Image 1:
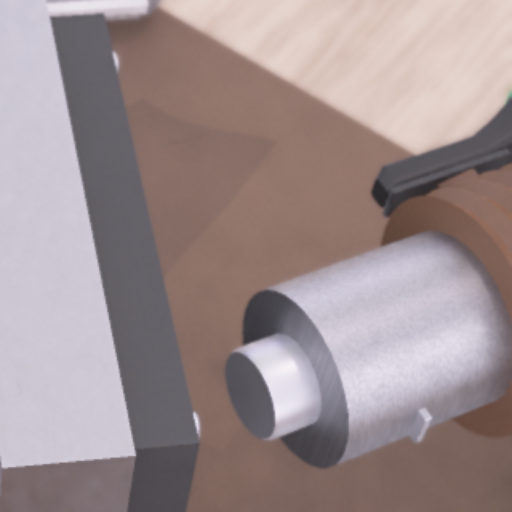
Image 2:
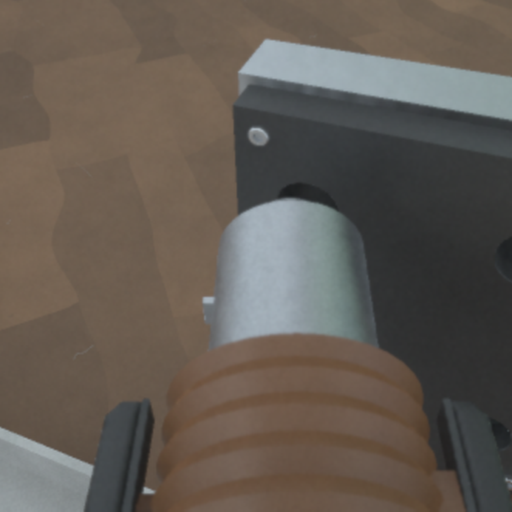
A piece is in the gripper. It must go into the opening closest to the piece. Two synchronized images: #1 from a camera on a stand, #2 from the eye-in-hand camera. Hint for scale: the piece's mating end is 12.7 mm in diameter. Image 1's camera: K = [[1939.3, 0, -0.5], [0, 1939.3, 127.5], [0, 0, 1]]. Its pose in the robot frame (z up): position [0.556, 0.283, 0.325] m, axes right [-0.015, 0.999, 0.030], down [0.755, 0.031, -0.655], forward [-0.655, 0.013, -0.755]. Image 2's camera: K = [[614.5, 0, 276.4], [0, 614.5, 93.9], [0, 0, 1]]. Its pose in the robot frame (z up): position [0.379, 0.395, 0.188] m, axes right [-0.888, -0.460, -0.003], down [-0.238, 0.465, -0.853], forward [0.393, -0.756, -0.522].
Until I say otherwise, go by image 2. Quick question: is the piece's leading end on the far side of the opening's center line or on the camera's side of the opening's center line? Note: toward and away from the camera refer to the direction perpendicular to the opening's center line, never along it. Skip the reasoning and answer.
Camera's side

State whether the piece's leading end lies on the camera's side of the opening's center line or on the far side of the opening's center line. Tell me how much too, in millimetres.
Camera's side, 6 mm
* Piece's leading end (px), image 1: (249, 395)
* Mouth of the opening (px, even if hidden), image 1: (160, 431)
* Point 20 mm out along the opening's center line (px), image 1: (306, 418)
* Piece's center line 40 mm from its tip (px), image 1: (491, 303)
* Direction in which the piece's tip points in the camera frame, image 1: [-0.89, 0.27, -0.37]
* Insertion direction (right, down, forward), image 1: [-0.99, 0.07, -0.10]
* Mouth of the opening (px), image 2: (307, 209)
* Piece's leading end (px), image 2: (290, 221)
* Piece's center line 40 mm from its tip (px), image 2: (295, 456)
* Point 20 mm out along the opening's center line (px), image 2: (273, 283)
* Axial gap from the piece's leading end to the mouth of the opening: 11 mm
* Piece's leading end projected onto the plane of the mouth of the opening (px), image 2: (308, 183)
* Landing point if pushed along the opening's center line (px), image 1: (165, 403)
